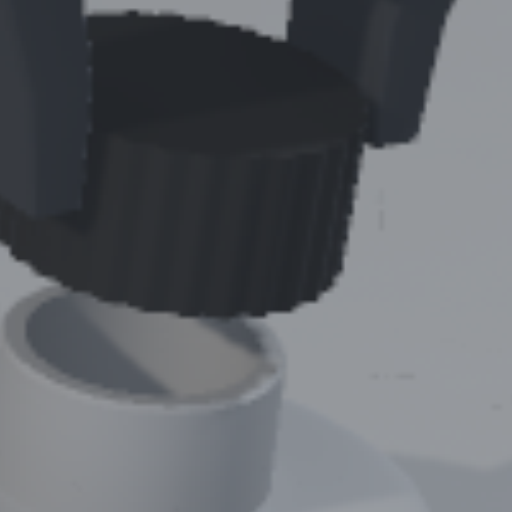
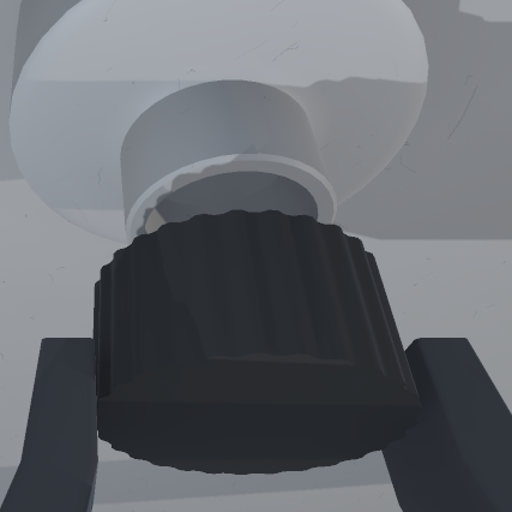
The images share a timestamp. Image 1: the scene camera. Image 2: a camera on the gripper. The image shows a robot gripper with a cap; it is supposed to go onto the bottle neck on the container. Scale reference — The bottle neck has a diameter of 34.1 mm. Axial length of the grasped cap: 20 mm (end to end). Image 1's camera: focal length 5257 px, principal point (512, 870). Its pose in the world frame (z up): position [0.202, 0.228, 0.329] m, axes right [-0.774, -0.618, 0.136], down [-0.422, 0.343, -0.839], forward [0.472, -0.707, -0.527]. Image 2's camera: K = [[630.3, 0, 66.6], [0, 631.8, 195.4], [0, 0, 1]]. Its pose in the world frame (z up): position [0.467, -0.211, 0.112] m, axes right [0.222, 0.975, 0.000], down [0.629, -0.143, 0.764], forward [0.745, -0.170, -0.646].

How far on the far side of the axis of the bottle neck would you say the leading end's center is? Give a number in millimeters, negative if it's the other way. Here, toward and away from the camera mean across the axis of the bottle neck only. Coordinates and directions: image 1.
1
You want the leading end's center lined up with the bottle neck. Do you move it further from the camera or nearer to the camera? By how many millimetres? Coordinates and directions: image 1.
Nearer, 1 mm
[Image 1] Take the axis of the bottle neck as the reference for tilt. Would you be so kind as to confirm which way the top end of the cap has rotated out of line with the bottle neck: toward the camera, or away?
Away
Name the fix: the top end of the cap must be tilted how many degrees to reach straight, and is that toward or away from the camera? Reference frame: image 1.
2 degrees toward the camera
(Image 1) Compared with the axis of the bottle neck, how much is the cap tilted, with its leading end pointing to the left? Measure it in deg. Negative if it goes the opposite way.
2
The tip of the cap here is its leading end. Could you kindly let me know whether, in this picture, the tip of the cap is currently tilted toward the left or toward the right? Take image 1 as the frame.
The tip is tilted toward the left.
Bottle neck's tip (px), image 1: (143, 340)
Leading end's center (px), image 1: (165, 240)
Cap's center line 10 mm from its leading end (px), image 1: (178, 161)
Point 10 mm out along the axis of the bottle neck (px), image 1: (151, 263)
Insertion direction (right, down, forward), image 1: [-0.14, 0.84, 0.53]
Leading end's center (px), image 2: (230, 295)
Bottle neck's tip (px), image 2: (229, 228)
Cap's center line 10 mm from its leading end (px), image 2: (239, 356)
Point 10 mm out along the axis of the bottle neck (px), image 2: (240, 280)
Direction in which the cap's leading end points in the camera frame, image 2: [0.05, -0.76, 0.64]
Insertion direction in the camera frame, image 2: [0.00, -0.76, 0.65]
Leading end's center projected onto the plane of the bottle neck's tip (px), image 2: (218, 229)
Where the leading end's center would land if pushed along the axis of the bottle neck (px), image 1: (155, 336)
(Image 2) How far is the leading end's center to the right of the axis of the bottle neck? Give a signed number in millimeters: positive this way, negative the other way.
-2
